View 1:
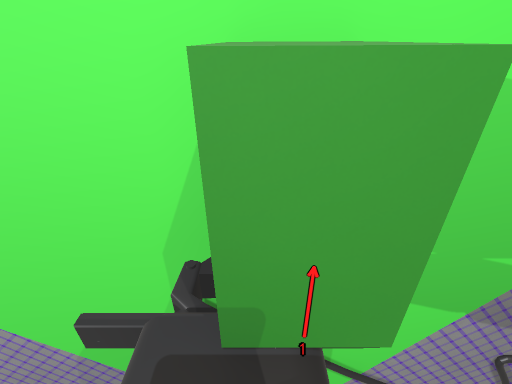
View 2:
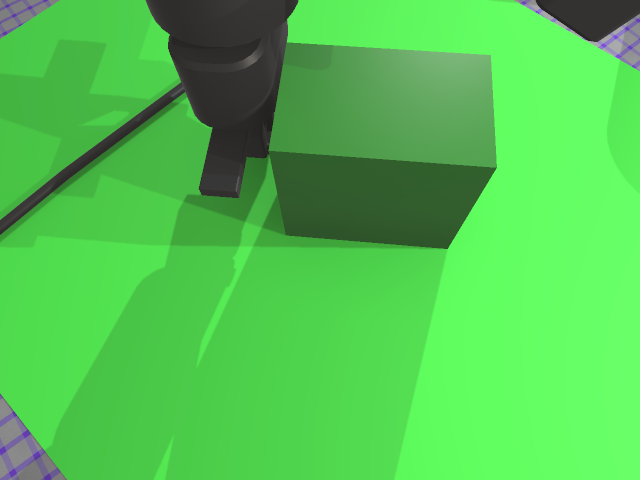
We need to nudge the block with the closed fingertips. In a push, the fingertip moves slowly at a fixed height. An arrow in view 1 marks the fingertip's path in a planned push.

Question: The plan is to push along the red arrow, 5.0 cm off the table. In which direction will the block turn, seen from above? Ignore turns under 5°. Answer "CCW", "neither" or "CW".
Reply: neither
